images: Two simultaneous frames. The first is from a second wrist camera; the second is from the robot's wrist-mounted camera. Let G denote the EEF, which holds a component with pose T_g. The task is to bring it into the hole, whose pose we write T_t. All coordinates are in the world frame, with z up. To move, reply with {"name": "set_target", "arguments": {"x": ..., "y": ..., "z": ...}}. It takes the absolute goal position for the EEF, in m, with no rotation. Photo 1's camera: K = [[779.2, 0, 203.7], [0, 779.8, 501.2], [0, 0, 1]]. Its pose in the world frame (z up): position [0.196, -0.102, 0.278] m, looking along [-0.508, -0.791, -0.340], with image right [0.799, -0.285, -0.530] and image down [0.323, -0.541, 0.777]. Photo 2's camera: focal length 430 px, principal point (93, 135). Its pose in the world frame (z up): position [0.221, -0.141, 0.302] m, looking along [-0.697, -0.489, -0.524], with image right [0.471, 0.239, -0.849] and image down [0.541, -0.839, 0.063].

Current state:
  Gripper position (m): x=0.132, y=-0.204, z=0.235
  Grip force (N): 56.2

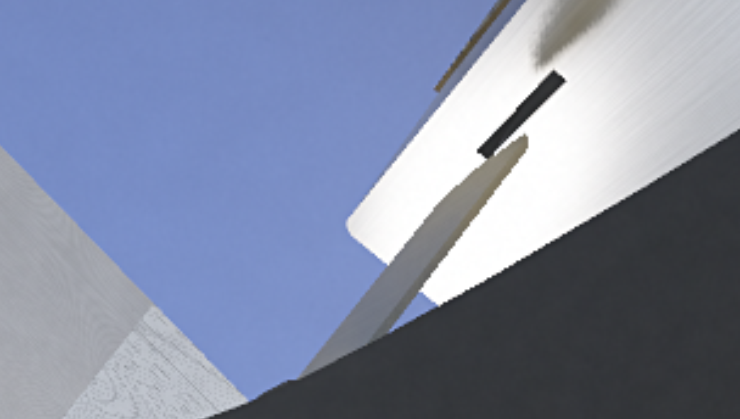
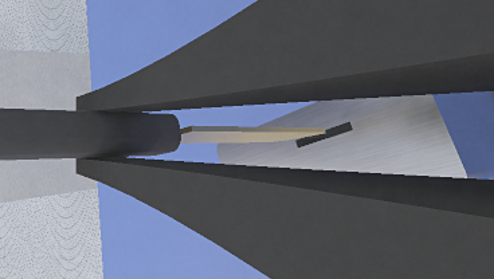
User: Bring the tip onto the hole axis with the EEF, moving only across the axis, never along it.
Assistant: {"name": "set_target", "arguments": {"x": 0.130, "y": -0.206, "z": 0.235}}
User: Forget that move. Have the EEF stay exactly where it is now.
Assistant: {"name": "set_target", "arguments": {"x": 0.132, "y": -0.204, "z": 0.235}}
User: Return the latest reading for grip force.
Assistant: 56.2 N
